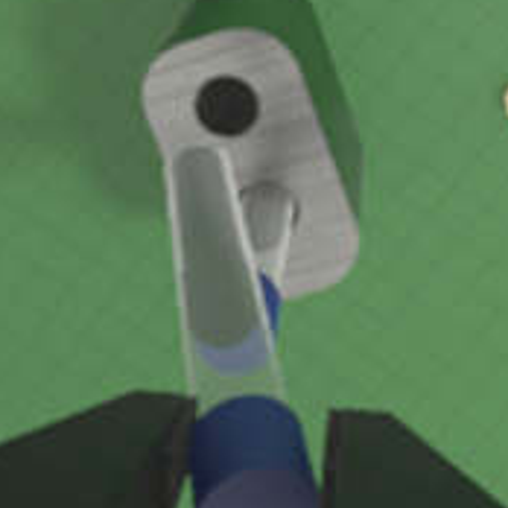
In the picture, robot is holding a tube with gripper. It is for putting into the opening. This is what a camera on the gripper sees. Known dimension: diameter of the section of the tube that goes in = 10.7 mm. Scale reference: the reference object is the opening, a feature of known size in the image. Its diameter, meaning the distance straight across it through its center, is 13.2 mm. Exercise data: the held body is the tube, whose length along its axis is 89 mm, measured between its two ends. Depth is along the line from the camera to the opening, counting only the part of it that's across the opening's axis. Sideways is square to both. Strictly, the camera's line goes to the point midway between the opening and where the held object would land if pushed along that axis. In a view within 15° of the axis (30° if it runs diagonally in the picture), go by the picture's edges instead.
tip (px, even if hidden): [197, 166]
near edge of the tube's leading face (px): [206, 140]
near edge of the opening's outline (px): [238, 77]
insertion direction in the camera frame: [0.01, -0.28, 0.96]
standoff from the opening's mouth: 36.6 mm
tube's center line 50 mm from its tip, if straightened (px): [134, 321]
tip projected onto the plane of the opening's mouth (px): [226, 92]
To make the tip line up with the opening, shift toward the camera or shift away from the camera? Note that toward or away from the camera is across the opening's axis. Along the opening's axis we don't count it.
away
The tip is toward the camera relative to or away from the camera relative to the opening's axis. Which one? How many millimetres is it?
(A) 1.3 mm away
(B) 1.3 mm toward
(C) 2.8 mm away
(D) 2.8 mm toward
D
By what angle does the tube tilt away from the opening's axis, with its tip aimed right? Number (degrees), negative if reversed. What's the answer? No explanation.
-12
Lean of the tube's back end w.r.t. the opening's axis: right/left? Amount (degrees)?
right, 12°
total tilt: 13°
